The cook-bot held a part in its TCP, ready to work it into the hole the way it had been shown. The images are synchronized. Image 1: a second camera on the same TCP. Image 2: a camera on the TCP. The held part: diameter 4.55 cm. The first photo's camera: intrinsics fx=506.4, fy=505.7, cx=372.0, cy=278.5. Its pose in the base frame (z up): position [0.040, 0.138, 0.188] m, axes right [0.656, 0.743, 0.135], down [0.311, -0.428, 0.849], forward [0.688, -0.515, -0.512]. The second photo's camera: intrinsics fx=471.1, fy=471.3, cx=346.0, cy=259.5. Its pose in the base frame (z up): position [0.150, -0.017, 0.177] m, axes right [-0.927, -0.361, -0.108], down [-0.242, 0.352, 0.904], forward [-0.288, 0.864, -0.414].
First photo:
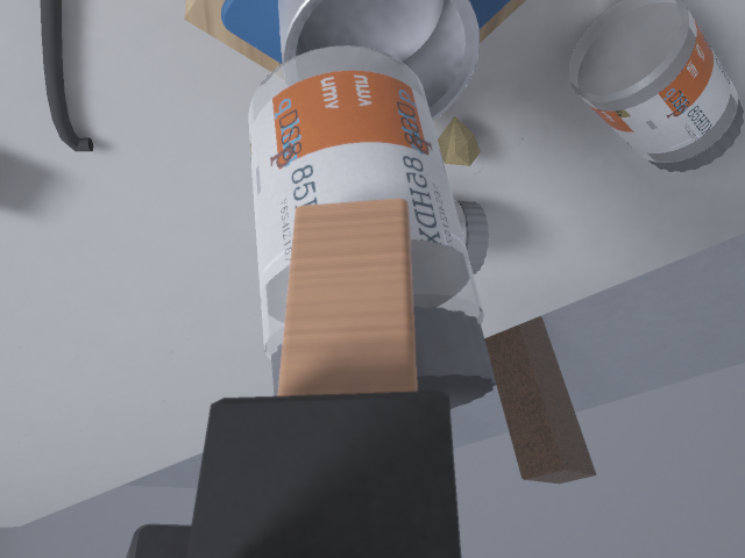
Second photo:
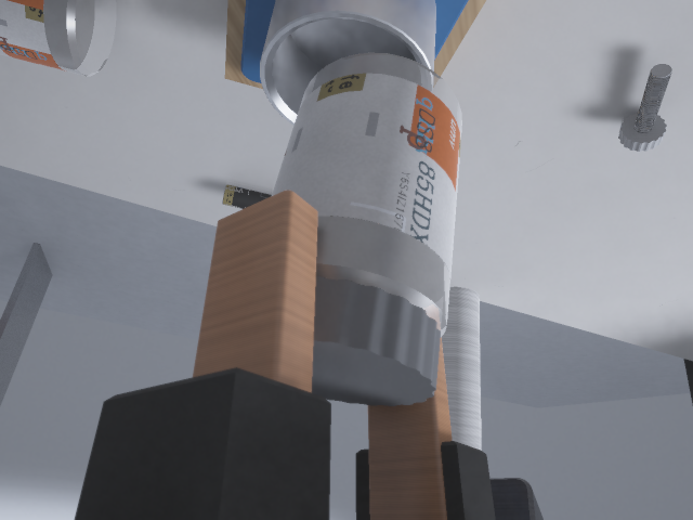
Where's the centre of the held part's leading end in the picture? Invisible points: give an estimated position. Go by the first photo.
(338,114)

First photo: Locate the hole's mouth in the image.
(382,66)

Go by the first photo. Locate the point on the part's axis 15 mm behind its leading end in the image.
(345,160)

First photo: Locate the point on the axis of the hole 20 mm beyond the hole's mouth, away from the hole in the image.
(393,115)

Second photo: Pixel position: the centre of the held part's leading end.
(381,118)

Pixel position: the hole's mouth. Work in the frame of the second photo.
(345,89)

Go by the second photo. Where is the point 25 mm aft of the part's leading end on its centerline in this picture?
(367,186)

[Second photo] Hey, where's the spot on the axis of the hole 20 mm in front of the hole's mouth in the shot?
(338,139)

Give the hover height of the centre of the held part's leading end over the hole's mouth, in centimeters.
1.67

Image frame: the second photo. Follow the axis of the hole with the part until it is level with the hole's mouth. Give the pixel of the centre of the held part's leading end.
(385,74)

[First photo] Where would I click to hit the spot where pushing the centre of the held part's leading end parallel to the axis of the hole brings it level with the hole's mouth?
(332,72)

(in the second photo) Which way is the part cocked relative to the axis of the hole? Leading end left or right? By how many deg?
4 degrees right

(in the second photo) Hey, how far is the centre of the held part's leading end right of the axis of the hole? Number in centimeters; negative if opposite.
1.16

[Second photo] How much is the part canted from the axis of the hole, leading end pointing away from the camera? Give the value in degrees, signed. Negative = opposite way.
5

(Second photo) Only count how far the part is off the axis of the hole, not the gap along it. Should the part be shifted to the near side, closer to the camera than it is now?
No

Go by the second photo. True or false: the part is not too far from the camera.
True
